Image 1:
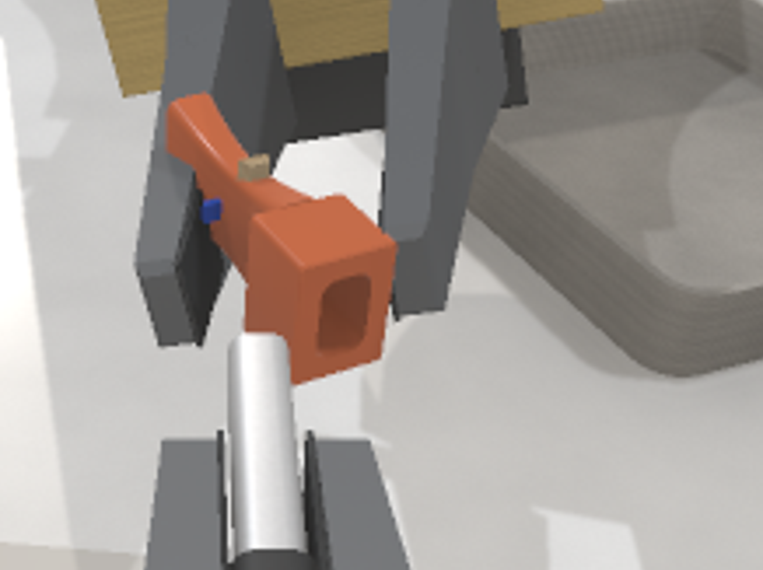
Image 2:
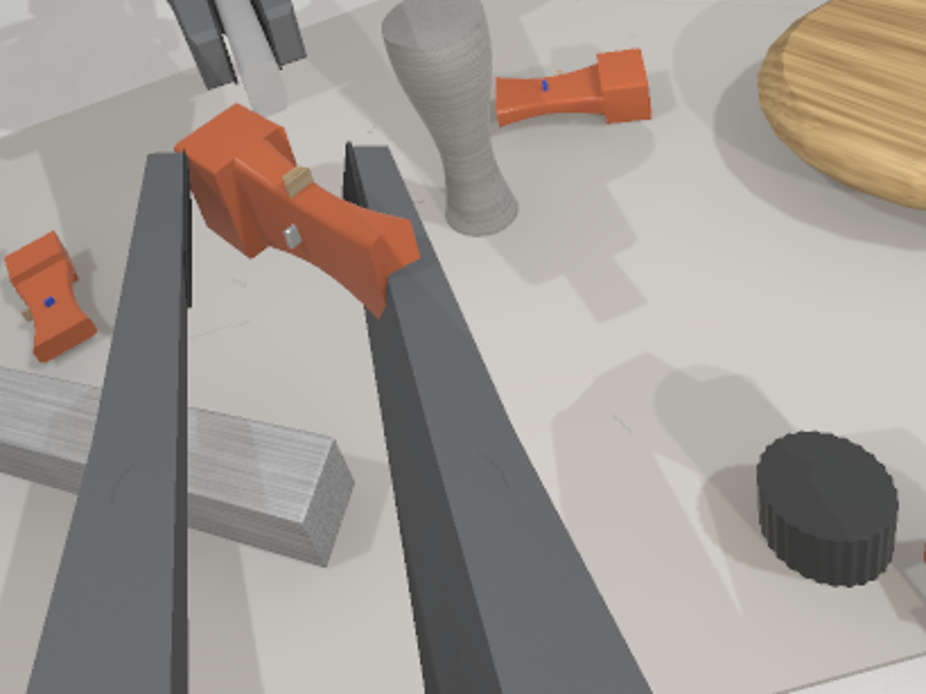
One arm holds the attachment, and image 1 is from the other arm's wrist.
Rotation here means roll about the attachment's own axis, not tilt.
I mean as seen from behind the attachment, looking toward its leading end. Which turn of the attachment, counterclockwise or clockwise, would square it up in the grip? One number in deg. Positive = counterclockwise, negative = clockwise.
-20
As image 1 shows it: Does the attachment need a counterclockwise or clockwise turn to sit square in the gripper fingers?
Counterclockwise
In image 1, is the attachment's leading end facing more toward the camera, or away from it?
Toward
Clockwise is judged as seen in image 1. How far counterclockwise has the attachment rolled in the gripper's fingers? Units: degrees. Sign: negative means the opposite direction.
-20
